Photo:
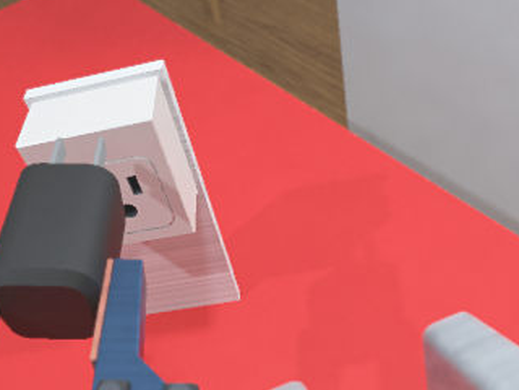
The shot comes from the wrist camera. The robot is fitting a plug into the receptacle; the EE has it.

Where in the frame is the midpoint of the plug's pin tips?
[85, 157]
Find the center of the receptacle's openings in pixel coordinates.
[122, 199]
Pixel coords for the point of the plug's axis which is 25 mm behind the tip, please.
[71, 214]
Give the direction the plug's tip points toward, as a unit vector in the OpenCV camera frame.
[0.01, -0.78, 0.62]
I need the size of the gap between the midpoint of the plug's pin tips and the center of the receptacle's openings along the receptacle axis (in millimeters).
12 mm
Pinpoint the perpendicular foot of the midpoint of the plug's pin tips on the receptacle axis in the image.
[119, 221]
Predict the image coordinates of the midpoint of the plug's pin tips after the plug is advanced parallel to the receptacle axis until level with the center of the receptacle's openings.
[90, 136]
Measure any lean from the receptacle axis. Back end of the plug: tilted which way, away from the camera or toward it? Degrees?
Away from the camera, 4°
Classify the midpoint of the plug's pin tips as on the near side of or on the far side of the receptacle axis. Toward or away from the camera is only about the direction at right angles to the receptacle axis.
near side
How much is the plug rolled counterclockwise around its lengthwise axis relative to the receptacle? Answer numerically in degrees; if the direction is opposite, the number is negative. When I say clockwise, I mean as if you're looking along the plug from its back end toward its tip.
-14
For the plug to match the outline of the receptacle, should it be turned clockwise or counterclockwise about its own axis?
counterclockwise
